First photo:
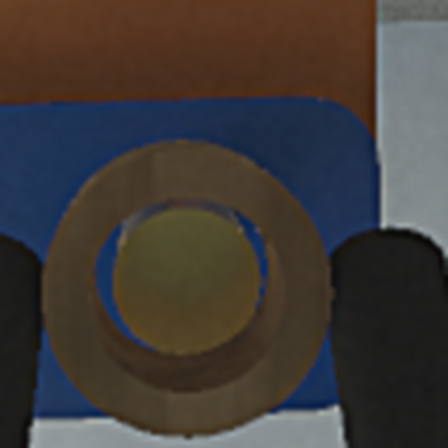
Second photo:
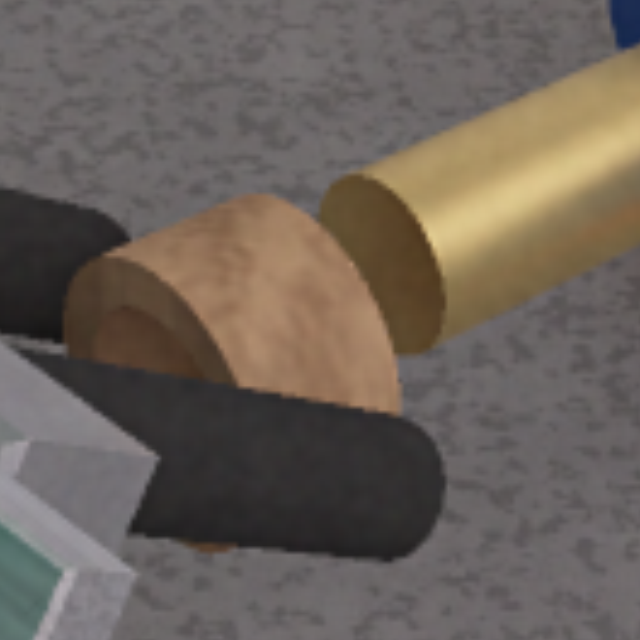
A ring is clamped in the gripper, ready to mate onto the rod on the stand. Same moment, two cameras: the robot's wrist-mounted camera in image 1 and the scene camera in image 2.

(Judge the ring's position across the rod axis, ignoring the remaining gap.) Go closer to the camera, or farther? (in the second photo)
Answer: Closer.
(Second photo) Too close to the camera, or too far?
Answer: Too far.
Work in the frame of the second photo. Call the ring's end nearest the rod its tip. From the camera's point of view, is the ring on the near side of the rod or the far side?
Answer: The far side.
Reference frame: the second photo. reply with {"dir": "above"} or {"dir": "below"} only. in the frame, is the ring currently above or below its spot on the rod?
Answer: {"dir": "below"}
